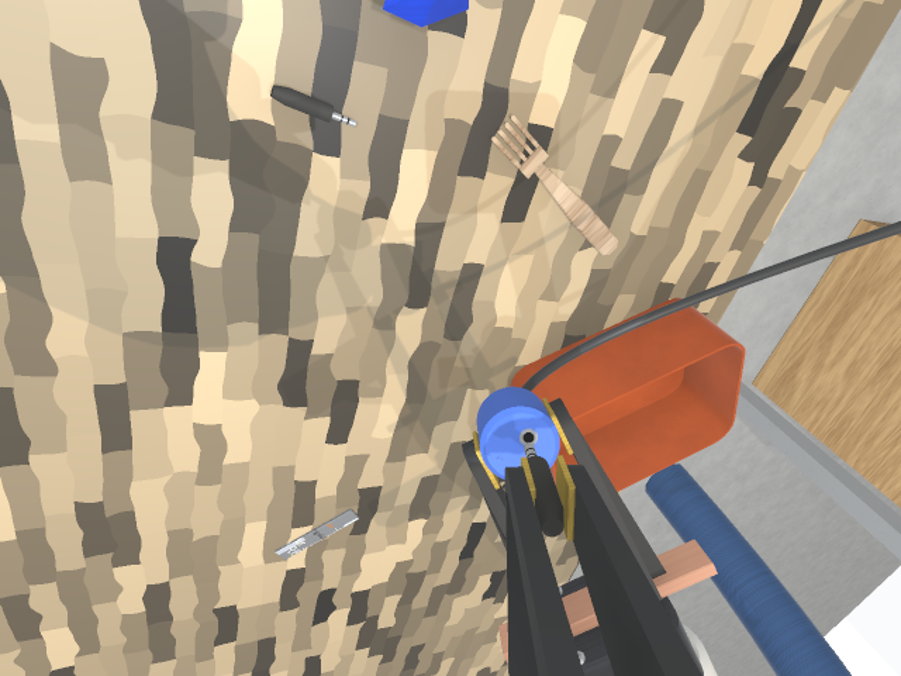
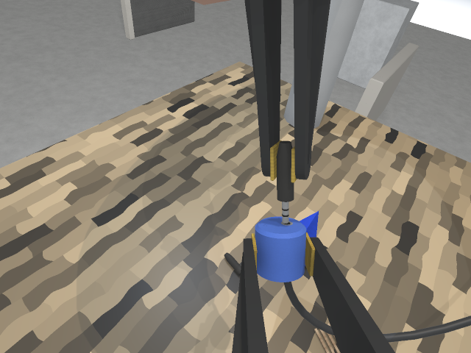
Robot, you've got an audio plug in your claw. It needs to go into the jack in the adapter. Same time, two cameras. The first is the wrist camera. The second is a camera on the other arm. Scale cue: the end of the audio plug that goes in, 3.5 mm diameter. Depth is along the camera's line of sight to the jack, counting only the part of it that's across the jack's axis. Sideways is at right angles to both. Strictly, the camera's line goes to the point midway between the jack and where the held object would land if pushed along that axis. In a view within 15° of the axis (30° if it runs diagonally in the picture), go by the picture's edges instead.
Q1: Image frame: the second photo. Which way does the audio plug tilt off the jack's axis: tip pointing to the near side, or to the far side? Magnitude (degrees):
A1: Far side, 6°
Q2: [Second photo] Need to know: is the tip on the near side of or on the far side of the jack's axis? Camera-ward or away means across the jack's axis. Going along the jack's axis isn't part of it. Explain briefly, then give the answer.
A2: The second photo: tip at x=285, y=222, jack at x=286, y=223
The first photo: tip at x=528, y=446, jack at x=528, y=437
Let g be the gap along the axis, d the offset away from the second photo's camera, and s the offset to the right in the second photo
s ≈ -0.8 mm
In the second photo it looks 0.3 mm out along the axis: 0.93 g + 0.38 d = 0.3
In the first photo it looks 2.7 mm out along the axis: 0.38 g - 0.92 d + 0.08 s = 2.7
Solving: g = 1.3 mm, d = -2.5 mm
So: Near side
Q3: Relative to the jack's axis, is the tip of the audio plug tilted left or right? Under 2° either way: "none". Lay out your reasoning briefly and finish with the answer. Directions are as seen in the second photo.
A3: Tip at x=285, y=222
30 mm back along its center line: x=285, y=169
If it were straight, that would be at x=286, y=167
The difference has a component of 1.4 px left
At about 2.0 px/mm, that's 1.4 / 2.0 = 0.7 mm
Its back end leans asin(0.7 / 30) = 1° that way, so its tip points right
So: none
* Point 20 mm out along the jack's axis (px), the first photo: x=537, y=461
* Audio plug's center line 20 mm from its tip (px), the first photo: x=538, y=478
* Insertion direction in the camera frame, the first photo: [0.00, -0.19, 0.98]
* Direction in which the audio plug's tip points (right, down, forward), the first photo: [-0.01, -0.30, 0.95]
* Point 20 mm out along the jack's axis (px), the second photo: x=287, y=187
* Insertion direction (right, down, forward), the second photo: [0.01, 0.97, 0.23]
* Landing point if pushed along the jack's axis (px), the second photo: x=285, y=224
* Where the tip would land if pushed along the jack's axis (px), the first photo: x=528, y=444
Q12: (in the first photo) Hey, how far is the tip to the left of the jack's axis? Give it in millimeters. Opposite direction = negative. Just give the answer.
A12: 1.0
